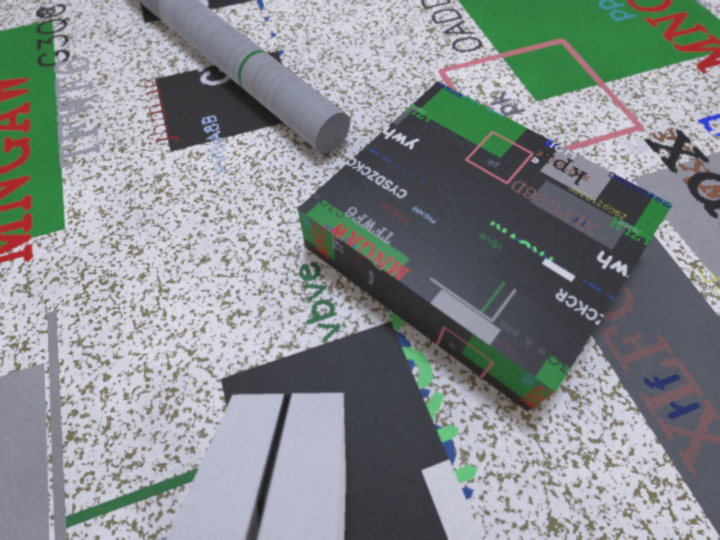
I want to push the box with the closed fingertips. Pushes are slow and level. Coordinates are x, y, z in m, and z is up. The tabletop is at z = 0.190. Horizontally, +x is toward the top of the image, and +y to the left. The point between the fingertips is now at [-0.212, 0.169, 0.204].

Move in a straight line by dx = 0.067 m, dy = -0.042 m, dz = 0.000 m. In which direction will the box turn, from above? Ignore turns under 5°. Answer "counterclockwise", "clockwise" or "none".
clockwise

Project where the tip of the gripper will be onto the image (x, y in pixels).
[446, 200]

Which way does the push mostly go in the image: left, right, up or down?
up

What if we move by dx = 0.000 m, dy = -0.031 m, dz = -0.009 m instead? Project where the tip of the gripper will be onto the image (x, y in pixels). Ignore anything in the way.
[419, 442]
